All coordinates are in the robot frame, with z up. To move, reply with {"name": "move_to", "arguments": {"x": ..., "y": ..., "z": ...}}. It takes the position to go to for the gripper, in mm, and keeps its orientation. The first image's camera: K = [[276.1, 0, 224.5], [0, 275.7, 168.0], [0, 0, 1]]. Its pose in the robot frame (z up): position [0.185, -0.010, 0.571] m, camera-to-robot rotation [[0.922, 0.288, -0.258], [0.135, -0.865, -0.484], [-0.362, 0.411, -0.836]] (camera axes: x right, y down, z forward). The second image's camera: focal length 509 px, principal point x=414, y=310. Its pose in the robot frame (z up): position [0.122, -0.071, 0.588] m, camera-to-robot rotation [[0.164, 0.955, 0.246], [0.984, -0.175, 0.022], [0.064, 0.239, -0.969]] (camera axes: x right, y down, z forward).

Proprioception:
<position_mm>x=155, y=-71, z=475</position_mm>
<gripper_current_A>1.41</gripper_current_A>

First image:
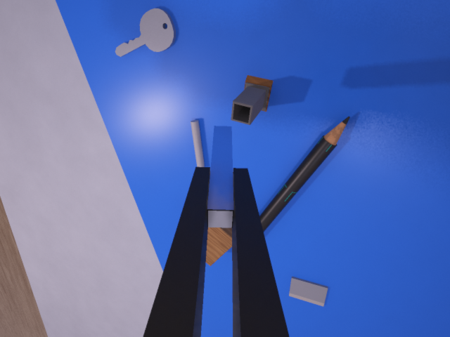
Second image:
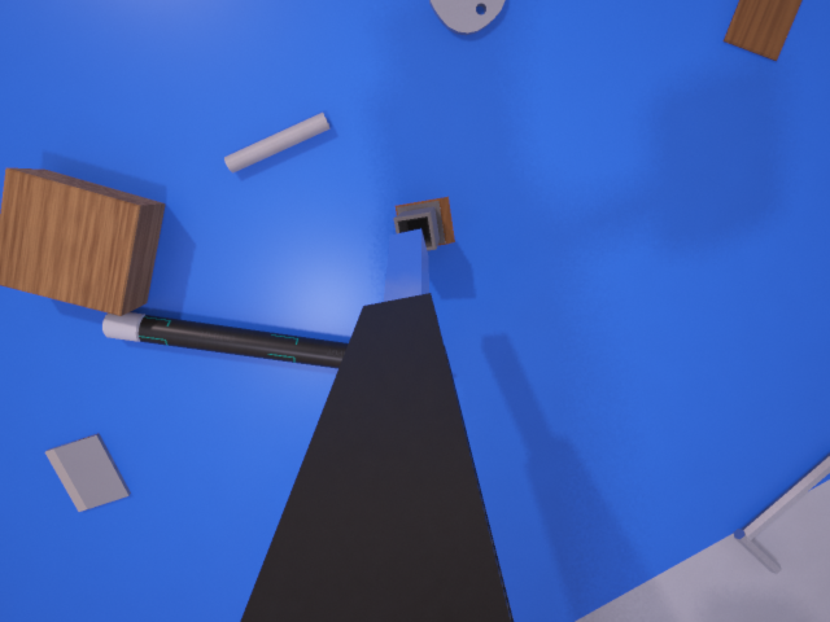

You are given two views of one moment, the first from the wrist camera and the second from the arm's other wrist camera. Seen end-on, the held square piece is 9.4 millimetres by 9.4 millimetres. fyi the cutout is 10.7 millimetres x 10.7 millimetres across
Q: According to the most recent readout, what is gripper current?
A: 1.41 A

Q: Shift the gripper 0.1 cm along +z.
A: {"name": "move_to", "arguments": {"x": 155, "y": -71, "z": 476}}

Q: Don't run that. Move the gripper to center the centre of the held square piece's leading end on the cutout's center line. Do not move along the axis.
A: {"name": "move_to", "arguments": {"x": 155, "y": -72, "z": 475}}
